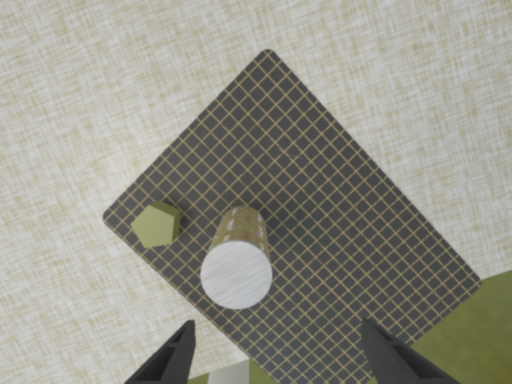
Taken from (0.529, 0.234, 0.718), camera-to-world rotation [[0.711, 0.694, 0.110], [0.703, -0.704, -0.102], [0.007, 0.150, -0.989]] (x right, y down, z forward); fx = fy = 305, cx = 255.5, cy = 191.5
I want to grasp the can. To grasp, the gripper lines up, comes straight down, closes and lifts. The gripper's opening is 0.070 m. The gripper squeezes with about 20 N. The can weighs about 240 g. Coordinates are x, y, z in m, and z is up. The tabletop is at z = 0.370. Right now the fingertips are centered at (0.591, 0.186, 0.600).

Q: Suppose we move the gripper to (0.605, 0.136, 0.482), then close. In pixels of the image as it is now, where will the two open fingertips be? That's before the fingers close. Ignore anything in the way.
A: (193, 296) and (278, 295)

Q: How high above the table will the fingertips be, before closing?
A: 0.112 m

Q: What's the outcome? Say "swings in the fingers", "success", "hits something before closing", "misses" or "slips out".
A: slips out

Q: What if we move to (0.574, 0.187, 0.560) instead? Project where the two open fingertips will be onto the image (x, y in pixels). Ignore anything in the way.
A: (187, 266) and (316, 265)

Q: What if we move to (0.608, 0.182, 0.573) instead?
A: (223, 326) and (358, 325)

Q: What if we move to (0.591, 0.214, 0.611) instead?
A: (240, 300) and (427, 299)

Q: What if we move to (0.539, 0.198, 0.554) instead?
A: (155, 206) and (283, 205)

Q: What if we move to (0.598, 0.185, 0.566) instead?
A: (214, 304) and (346, 303)

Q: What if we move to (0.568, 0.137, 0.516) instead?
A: (146, 284) and (246, 283)

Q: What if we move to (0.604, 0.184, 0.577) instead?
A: (220, 323) and (360, 322)
